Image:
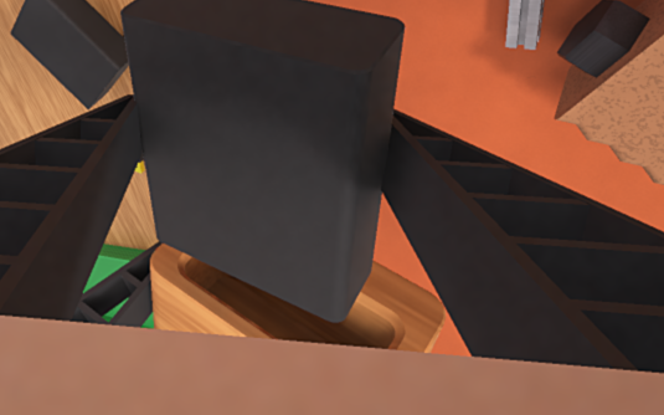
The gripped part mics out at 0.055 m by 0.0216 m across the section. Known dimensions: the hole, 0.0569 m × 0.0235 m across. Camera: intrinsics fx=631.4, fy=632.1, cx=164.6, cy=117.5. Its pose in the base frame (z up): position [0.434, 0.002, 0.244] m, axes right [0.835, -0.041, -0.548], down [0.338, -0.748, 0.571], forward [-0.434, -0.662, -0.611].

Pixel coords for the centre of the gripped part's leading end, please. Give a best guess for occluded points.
(258, 251)
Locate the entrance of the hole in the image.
(285, 294)
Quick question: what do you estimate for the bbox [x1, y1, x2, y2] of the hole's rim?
[178, 218, 402, 390]
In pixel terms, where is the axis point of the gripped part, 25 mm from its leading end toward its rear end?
(257, 182)
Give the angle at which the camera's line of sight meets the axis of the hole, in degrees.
36
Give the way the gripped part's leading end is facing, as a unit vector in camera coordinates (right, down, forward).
[0.10, 0.80, 0.59]
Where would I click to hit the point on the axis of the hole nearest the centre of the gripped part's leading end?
(290, 263)
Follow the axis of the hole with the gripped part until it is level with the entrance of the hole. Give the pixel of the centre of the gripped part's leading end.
(255, 282)
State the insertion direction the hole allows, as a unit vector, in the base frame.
[0.00, -1.00, 0.03]
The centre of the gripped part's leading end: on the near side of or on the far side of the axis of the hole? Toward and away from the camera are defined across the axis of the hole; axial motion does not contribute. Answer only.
Far side
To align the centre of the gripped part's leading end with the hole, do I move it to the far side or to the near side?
Near side
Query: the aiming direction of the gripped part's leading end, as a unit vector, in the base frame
[0.10, -0.99, 0.04]
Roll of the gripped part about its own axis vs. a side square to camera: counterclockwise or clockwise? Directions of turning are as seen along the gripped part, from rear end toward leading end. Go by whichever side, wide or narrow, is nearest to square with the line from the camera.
Clockwise
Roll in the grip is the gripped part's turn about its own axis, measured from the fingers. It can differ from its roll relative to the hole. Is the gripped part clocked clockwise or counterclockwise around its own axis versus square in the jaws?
Clockwise
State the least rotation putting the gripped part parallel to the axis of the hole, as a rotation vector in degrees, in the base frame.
[0, 0, -6]
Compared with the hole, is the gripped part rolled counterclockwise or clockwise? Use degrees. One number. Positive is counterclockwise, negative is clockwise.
6
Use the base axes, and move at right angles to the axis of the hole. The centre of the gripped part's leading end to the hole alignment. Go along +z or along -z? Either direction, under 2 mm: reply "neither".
neither
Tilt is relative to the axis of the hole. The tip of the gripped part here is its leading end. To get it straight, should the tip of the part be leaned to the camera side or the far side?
Lean it 2° to the far side.
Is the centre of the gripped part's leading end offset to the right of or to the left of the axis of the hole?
Left
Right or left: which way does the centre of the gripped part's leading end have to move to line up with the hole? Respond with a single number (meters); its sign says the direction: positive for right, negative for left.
0.009
